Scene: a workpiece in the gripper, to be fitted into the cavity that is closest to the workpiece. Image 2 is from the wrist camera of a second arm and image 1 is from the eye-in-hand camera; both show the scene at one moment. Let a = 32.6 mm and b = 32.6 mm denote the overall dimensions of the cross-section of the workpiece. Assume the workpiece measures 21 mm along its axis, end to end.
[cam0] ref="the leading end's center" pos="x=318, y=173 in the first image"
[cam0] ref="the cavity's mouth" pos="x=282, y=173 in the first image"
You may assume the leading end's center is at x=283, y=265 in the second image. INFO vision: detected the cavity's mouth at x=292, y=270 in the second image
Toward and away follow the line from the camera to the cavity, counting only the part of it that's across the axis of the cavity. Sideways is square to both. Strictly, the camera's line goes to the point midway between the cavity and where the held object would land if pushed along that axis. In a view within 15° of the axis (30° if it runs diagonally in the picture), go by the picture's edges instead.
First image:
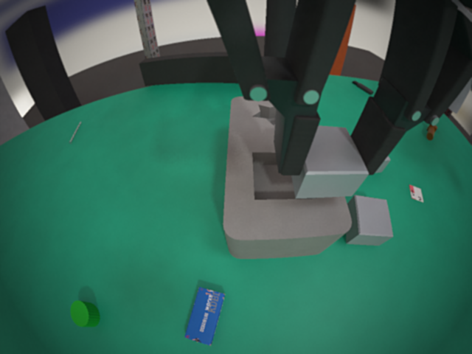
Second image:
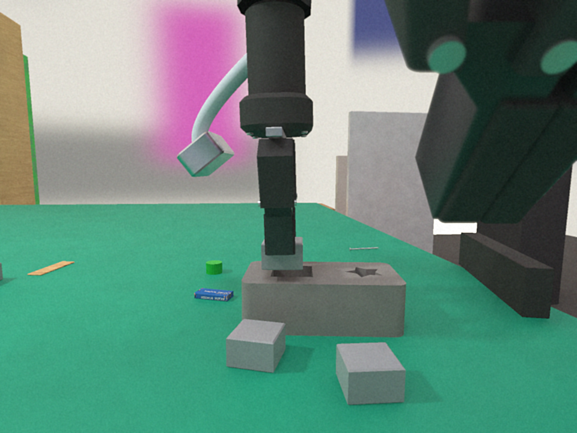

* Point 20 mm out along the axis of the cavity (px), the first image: x=288, y=150
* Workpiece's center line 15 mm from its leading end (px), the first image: x=326, y=154
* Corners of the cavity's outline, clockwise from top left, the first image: x=252, y=152, x=304, y=153, x=316, y=198, x=254, y=199
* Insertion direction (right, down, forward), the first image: [0.00, 0.62, 0.78]
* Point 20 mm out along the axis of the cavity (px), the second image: x=292, y=248
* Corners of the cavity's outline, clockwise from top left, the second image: x=273, y=265, x=311, y=266, x=313, y=277, x=270, y=276
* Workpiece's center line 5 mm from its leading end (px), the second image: x=283, y=259
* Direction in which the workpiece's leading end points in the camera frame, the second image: [0.00, 0.99, 0.12]
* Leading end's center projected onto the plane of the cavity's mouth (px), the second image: x=282, y=276
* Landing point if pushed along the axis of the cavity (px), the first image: x=313, y=183
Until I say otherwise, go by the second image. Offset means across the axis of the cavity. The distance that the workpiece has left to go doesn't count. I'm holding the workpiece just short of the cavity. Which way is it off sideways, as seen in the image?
Left.
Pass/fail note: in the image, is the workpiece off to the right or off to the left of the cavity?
Off to the left
